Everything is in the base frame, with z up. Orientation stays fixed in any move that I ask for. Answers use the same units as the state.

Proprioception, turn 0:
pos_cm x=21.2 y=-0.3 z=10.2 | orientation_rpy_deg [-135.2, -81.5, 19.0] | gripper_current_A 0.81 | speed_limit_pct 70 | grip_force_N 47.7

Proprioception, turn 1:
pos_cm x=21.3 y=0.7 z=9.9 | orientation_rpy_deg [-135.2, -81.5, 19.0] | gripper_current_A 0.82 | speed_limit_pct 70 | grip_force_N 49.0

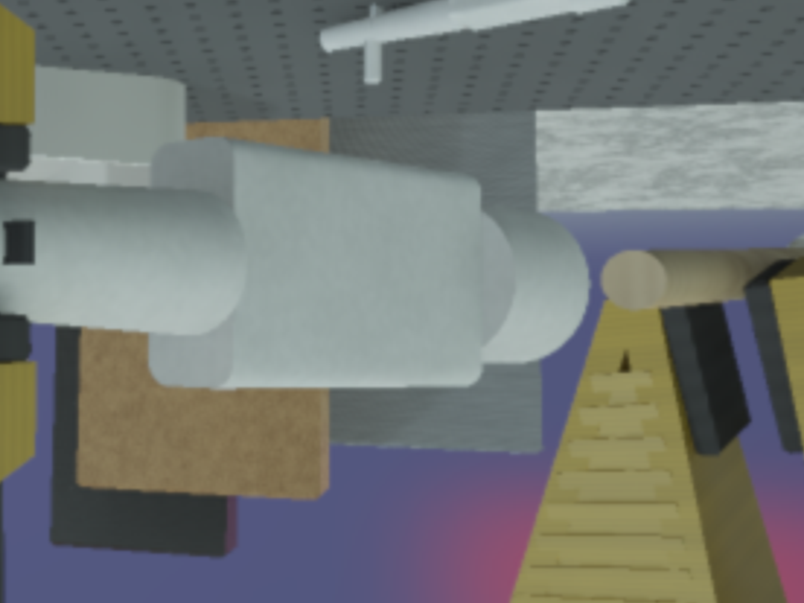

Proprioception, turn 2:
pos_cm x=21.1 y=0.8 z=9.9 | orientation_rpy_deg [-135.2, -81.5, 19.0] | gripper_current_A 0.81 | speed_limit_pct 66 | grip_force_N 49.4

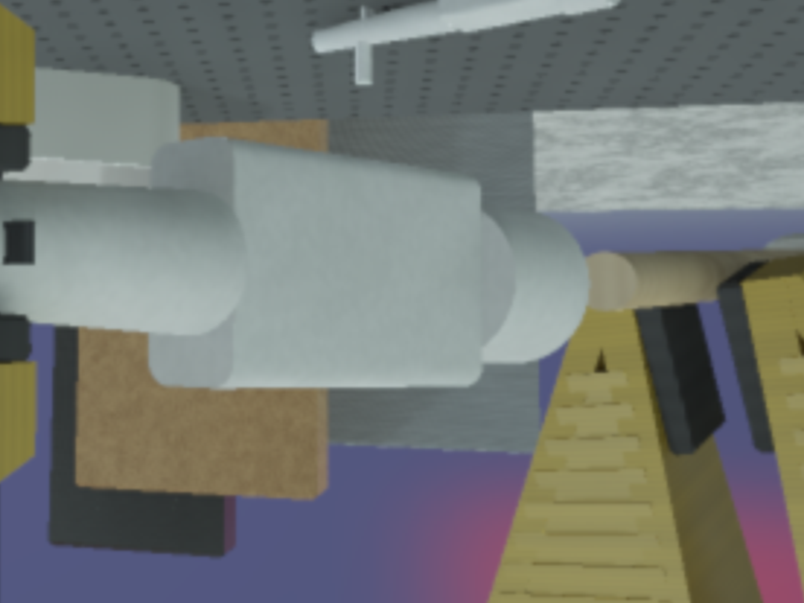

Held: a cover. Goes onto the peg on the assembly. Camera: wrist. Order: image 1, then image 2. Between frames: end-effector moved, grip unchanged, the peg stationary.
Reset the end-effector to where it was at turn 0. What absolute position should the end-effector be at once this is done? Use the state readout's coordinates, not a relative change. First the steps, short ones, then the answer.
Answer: Now at x=21.1 y=0.8 z=9.9
Move by x=0.1 y=-1.1 z=0.3
x: 21.1 + 0.1 = 21.2
y: 0.8 - 1.1 = -0.3
z: 9.9 + 0.3 = 10.2
Answer: x=21.2 y=-0.3 z=10.2

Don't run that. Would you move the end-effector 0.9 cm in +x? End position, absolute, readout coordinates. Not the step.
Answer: x=22.0 y=0.8 z=9.9
